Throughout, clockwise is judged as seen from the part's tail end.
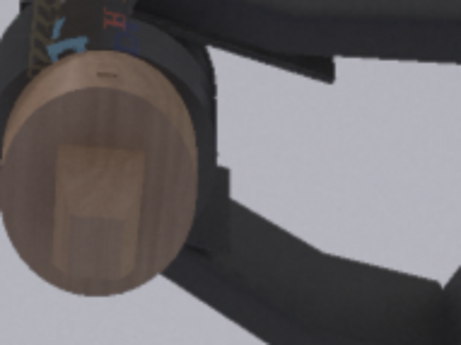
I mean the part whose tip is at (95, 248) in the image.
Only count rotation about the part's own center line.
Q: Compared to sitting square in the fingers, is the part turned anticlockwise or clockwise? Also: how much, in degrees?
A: 15.5° clockwise
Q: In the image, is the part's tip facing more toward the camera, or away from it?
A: toward
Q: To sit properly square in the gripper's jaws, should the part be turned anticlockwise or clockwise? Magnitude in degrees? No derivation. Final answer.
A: 15.5° anticlockwise
